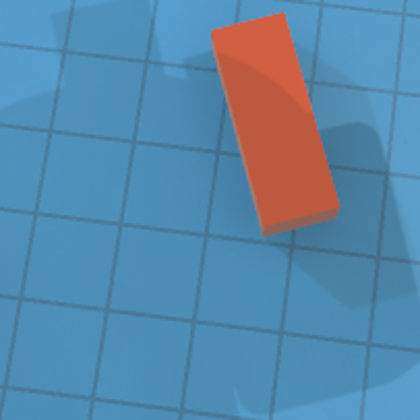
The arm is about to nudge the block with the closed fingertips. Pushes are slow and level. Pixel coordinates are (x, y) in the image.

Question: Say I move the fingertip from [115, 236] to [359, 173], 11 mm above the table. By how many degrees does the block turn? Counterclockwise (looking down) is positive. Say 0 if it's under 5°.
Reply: 51
